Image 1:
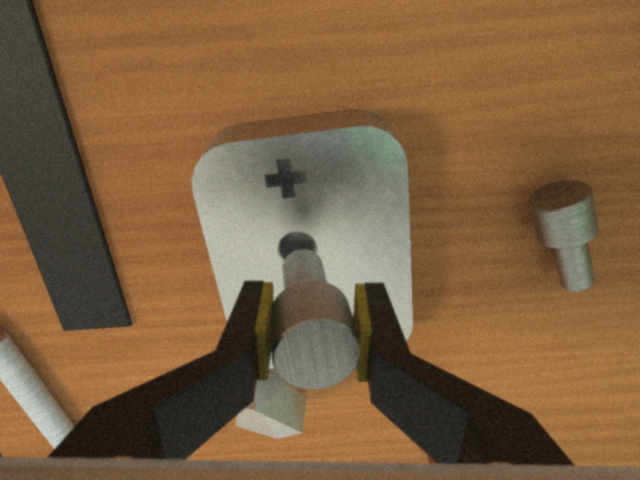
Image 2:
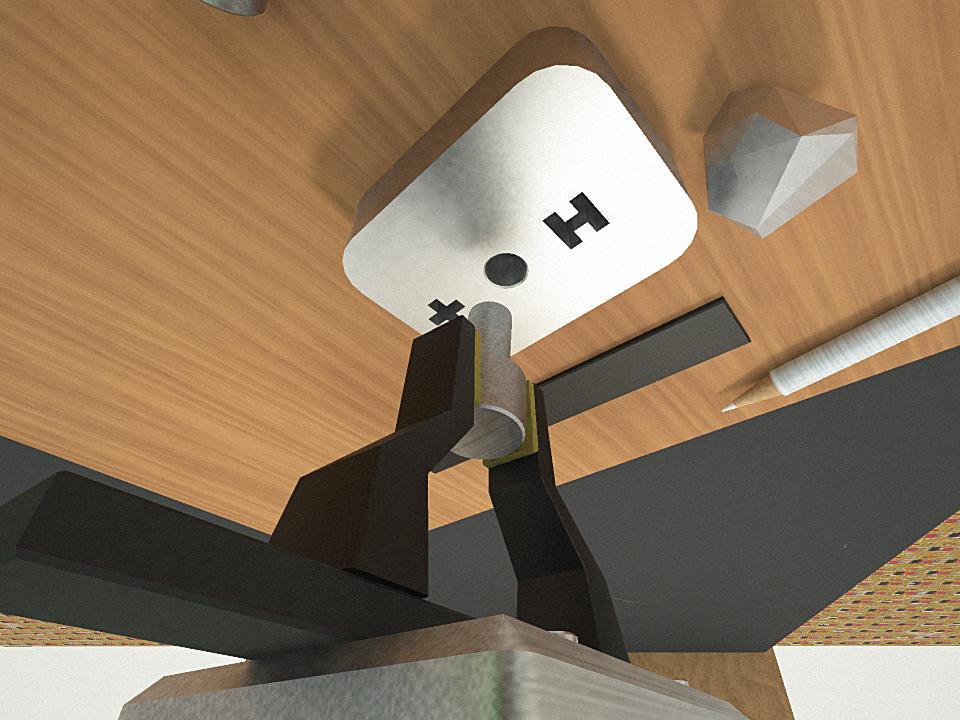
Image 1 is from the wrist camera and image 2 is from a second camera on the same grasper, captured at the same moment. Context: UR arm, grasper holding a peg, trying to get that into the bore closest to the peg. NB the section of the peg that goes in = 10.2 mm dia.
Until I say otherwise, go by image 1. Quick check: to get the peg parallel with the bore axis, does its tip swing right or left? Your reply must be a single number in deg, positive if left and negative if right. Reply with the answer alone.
-5

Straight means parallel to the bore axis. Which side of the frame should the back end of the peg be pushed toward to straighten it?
Left

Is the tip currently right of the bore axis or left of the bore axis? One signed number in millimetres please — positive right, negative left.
1.4

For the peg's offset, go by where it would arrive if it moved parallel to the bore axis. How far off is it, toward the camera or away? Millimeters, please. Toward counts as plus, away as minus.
+3.6 mm

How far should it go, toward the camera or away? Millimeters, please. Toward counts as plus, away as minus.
-3.6 mm
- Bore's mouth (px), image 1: (297, 249)
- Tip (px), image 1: (302, 267)
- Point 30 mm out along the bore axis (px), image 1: (296, 312)
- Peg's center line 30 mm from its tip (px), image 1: (315, 345)
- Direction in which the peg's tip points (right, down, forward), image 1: [-0.11, -0.47, 0.88]
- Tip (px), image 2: (490, 318)
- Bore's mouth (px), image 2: (505, 271)
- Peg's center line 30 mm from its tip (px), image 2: (480, 420)
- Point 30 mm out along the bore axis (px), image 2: (507, 362)
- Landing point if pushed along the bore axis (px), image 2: (490, 274)
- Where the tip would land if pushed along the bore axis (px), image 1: (302, 238)
